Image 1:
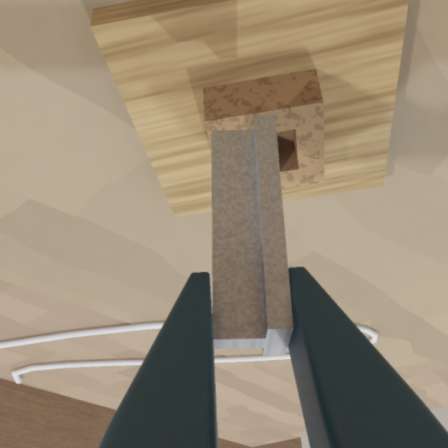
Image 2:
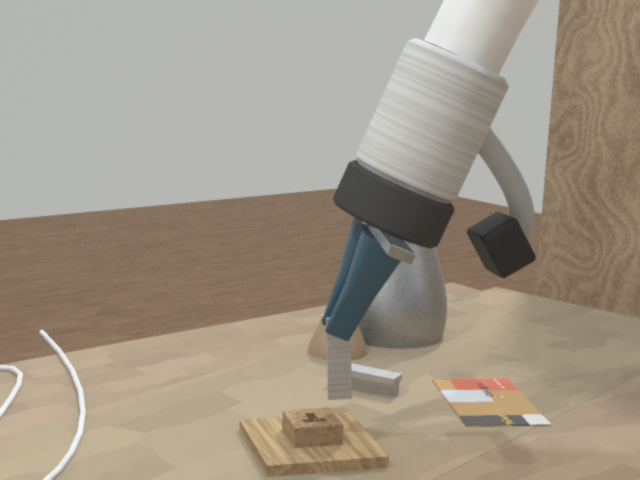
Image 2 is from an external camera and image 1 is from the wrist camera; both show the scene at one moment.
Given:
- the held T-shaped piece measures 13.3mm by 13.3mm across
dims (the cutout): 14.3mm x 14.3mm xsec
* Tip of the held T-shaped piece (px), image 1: (242, 138)
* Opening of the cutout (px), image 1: (269, 154)
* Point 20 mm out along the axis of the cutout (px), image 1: (277, 216)
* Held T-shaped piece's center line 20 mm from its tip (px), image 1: (245, 214)
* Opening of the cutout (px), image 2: (312, 417)
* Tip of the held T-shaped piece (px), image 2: (338, 395)
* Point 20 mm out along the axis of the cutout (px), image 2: (314, 383)
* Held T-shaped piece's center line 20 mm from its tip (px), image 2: (338, 362)
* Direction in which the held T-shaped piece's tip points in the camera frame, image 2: [0.02, 0.98, 0.18]
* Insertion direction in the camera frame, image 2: [-0.04, 0.98, 0.20]
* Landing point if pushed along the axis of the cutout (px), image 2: (337, 412)
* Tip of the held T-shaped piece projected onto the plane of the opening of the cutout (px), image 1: (239, 106)
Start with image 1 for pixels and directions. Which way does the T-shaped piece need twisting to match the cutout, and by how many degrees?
Counterclockwise, 10°
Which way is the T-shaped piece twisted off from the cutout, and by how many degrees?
Clockwise, 10°
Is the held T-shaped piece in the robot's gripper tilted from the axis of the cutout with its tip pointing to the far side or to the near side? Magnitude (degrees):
3° to the near side
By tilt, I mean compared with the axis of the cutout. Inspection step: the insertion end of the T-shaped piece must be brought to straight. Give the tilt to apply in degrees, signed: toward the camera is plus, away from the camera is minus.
-3°
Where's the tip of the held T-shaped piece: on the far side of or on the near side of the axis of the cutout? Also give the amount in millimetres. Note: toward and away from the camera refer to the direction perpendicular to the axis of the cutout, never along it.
16.4 mm to the near side
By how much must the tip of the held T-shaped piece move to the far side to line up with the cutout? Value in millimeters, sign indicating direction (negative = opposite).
16.4
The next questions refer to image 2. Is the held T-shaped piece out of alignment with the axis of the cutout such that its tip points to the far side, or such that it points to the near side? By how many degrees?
1° to the near side
